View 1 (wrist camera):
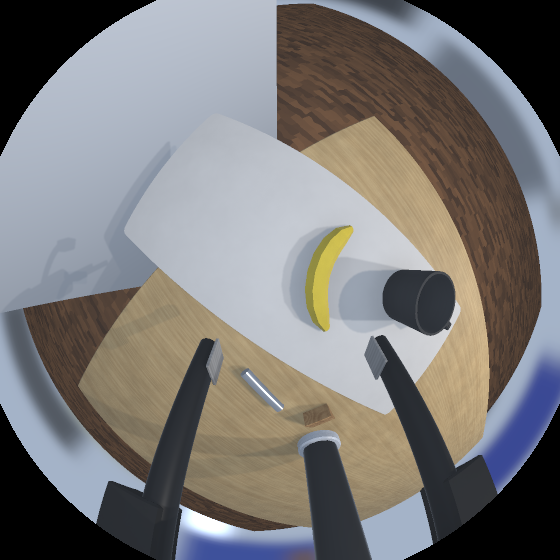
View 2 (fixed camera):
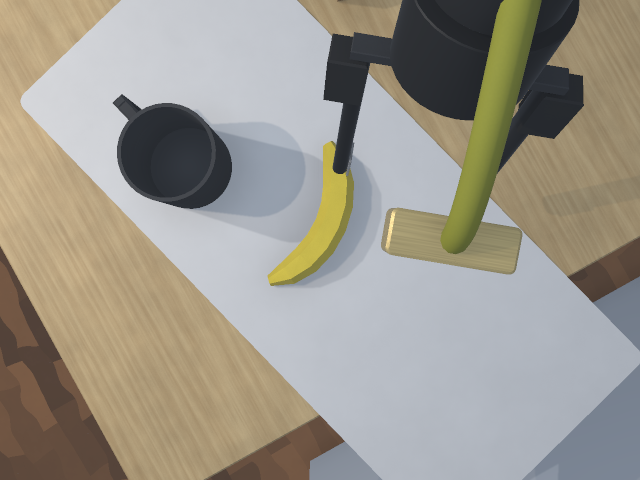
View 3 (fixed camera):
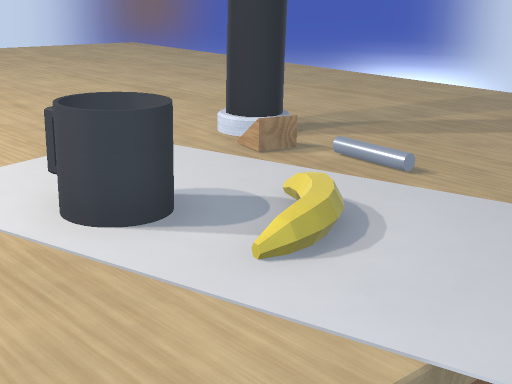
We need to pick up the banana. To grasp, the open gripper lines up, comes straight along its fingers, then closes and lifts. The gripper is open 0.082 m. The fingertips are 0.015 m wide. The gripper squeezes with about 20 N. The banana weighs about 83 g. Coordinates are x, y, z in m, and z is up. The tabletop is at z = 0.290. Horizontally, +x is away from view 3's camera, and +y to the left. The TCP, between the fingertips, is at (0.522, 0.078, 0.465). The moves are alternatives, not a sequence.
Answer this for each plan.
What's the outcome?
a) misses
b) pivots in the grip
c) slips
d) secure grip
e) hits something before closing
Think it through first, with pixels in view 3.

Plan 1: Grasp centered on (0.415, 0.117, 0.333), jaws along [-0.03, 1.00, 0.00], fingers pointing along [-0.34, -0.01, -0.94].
Open fingertips: (275, 195) and (405, 196)
Their height above the table: 0.043 m
Way in: clear.
Between the pads: nothing. They close 0.035 m to the side of it.
Answer: a

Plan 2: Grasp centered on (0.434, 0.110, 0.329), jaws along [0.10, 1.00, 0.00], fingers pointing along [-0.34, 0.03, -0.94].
Open fingertips: (284, 191) and (410, 196)
Their height above the table: 0.039 m
Way in: clear.
Between the pads: nothing. They close 0.009 m short of it.
Answer: a

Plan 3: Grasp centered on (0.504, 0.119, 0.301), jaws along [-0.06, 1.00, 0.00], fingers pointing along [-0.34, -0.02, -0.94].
Open fingertips: (268, 201) and (375, 202)
Their height above the table: 0.011 m
Way in: clear.
The fingers overlap it by 0.021 m from their tips.
Width at the pads: 0.033 m
Once gripped, the pads press on it about 5° from head-on.
Weight: about 83 g
Center of mass: (310, 206)
The pads can hold that.
Answer: d
